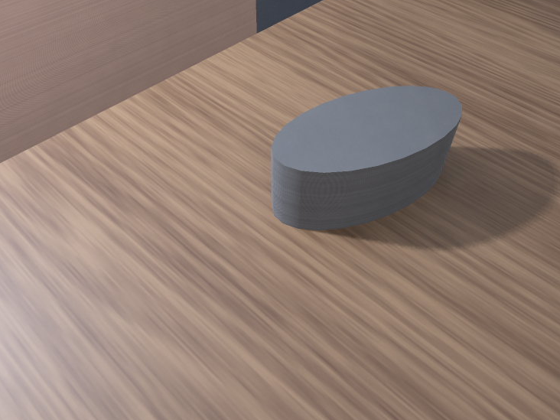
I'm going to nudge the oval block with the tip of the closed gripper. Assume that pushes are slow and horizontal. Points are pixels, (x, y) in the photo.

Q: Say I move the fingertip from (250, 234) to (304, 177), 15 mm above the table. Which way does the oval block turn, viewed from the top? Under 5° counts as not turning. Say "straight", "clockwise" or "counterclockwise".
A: clockwise
